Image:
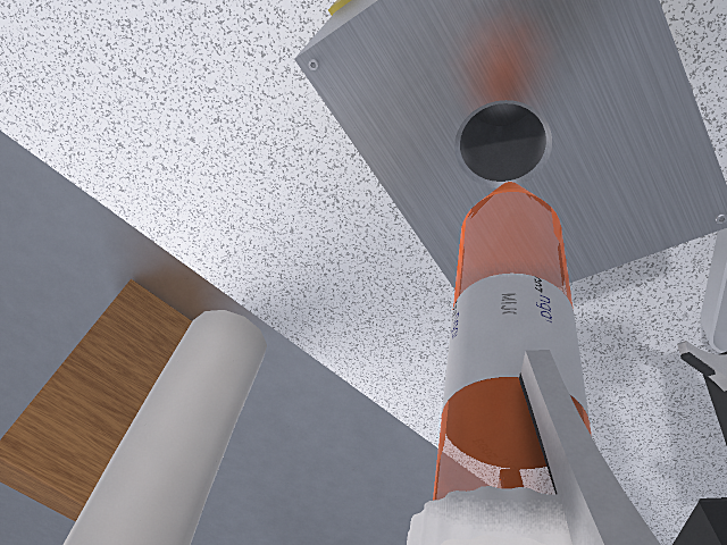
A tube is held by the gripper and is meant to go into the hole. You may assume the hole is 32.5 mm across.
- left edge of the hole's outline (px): (459, 149)
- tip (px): (509, 191)
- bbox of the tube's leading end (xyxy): [498, 181, 520, 200]

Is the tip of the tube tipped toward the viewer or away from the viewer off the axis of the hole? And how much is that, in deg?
0°
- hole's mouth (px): (502, 146)
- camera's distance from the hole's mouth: 23.0 cm

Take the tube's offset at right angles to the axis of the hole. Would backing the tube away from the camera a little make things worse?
No

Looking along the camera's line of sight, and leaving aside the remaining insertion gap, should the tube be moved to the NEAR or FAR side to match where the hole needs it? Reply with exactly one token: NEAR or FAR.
FAR
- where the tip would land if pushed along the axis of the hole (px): (507, 143)
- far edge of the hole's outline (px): (503, 183)
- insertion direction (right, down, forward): [0.18, -0.60, 0.78]
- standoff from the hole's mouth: 37.0 mm

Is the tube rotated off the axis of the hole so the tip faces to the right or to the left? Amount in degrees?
1° right

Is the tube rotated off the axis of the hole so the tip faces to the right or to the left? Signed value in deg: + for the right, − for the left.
1
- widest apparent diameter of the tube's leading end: 22 px
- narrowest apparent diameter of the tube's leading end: 19 px
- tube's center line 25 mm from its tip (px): (510, 232)
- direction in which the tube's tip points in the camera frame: [0.19, -0.60, 0.77]
